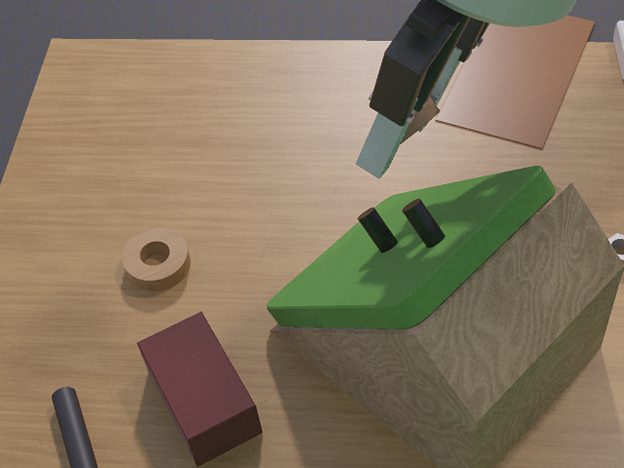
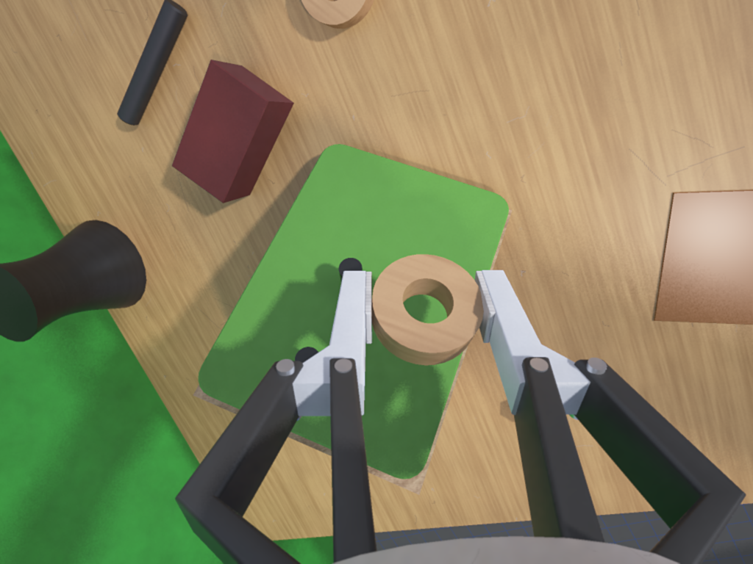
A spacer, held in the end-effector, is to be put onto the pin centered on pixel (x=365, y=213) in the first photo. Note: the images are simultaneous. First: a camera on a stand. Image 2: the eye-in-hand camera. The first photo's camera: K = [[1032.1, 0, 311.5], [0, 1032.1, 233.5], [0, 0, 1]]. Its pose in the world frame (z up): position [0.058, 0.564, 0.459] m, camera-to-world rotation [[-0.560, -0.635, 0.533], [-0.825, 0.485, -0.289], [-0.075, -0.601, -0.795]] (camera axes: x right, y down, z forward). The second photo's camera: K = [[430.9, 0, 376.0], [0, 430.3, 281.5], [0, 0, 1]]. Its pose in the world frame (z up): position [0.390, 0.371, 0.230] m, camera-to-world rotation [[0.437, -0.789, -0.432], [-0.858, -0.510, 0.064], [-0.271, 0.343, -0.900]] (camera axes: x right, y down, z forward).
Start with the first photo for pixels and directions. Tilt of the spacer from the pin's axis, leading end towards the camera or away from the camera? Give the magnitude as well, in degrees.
8° towards
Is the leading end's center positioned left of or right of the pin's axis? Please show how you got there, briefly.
Leading end at x=409, y=134, pin at x=365, y=213
Gap along the axis ≈ 18.8 mm
Pushed straight on, it lands at x=431, y=166
Its miss has a component of 80.0 px right
Scale that way ≈ 2.1 px/mm
Offset = 80.0 / 2.1 = 38.1 mm
=> right
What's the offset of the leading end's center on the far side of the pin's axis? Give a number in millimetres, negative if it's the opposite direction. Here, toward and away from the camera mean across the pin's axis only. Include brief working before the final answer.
The first photo: leading end at x=409, y=134, pin at x=365, y=213
The second photo: leading end at x=423, y=315, pin at x=350, y=268
Let g be the gap along the axis, d the offset away from the first photo's camera, and s the offset to the right in the first photo
s ≈ 38.1 mm
In the first photo it looks 18.9 mm out along the axis: 0.97 g + 0.23 d - 0.01 s = 18.9
In the second photo it looks 22.9 mm across the axis (right is positive): 0.86 d + 0.51 s = 22.9
Solving: g = 18.9 mm, d = 4.0 mm
=> +4.0
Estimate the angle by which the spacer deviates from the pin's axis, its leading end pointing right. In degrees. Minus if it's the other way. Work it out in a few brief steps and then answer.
Leading end at x=409, y=134
10 mm back along its center line: x=396, y=118
If it were straight, that would be at x=397, y=117
The difference has a component of 1.5 px left
At about 2.13 px/mm, that's 1.5 / 2.13 = 0.7 mm
Its tail end leans asin(0.7 / 10) = 4° that way, so its leading end points right
=> +4
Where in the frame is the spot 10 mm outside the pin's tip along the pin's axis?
x=354, y=196
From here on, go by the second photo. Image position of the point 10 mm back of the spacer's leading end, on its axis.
x=427, y=301
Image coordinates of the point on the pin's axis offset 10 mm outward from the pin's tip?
x=349, y=257
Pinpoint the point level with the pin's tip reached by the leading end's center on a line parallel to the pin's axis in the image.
x=418, y=331
